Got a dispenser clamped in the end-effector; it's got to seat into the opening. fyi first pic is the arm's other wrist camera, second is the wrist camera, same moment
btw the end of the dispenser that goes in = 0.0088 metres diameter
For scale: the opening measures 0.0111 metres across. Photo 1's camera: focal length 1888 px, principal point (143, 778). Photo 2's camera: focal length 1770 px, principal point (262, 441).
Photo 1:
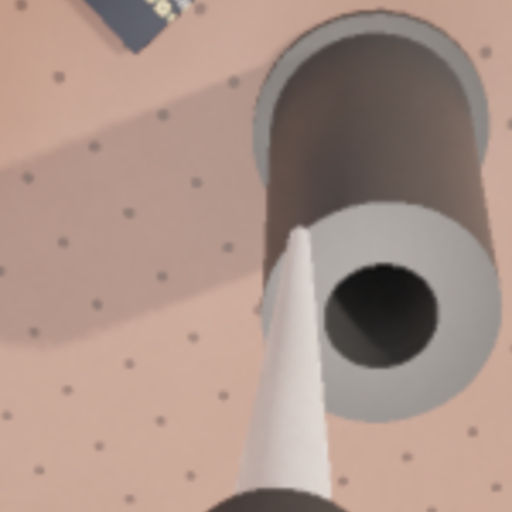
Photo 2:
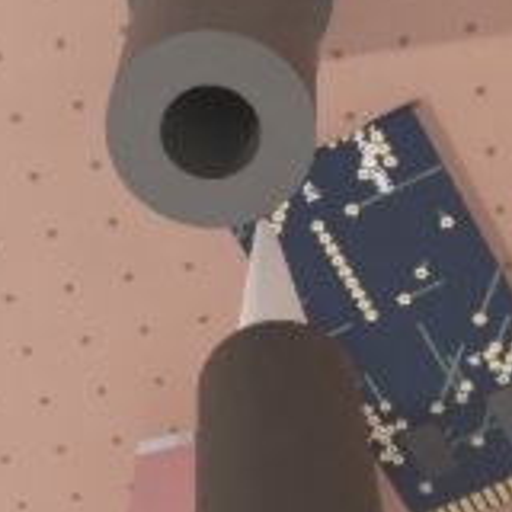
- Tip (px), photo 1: (299, 235)
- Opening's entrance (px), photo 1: (381, 317)
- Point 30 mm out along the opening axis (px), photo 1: (390, 480)
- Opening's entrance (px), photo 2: (210, 132)
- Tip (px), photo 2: (264, 226)
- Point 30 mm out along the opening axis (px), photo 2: (193, 260)
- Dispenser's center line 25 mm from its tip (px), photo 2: (271, 309)
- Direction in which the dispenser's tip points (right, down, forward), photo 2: [-0.03, -0.44, 0.90]
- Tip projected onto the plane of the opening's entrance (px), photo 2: (265, 220)
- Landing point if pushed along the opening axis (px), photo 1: (299, 228)
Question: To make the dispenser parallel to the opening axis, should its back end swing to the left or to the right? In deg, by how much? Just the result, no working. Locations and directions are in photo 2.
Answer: Left, 2°
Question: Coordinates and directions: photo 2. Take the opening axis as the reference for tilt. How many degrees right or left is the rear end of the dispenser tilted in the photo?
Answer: 2° right.
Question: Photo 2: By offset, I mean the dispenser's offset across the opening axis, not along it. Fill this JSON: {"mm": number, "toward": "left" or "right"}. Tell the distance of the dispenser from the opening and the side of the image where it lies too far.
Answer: {"mm": 6.9, "toward": "right"}
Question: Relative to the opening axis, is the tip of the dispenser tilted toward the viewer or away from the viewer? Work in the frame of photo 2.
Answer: Away
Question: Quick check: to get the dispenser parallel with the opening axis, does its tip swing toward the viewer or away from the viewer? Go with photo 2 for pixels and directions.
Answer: Toward
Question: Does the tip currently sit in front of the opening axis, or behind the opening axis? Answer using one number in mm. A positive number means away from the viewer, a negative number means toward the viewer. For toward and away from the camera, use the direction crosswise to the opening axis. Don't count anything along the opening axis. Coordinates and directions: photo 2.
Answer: 9.9
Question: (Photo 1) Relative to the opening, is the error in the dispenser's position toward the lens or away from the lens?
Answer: Toward the lens
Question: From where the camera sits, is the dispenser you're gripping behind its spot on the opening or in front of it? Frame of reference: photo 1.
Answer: In front
